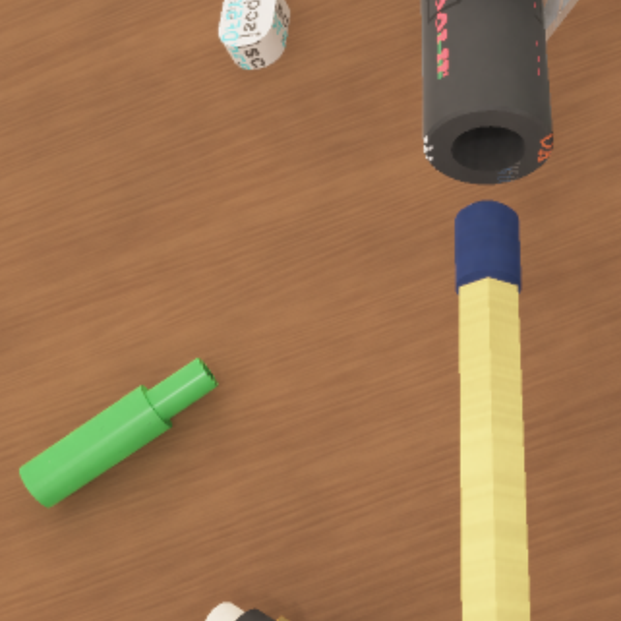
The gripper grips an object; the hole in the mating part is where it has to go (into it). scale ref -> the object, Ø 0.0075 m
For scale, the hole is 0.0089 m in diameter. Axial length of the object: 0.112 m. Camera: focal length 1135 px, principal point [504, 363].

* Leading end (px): [486, 214]
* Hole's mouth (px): [488, 149]
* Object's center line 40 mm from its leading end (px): [494, 538]
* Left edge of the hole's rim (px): [451, 151]
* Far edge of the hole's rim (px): [489, 171]
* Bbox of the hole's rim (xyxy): [451, 126, 526, 171]
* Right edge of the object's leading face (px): [510, 213]
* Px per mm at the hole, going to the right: 8.5
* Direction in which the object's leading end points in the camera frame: [-0.03, -0.88, 0.48]
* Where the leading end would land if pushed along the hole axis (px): [484, 164]
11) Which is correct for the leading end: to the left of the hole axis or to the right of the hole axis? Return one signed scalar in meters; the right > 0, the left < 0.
-0.0006
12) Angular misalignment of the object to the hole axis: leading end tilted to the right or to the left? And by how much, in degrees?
Right, 1°
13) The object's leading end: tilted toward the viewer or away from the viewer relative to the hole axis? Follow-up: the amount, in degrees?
Away, 3°
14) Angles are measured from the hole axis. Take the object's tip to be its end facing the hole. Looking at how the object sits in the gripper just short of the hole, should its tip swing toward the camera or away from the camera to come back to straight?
Its tip should swing 3° toward the camera.
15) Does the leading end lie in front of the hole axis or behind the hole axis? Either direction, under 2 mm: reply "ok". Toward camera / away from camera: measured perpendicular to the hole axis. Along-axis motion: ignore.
Behind
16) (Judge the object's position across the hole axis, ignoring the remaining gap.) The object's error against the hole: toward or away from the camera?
Away
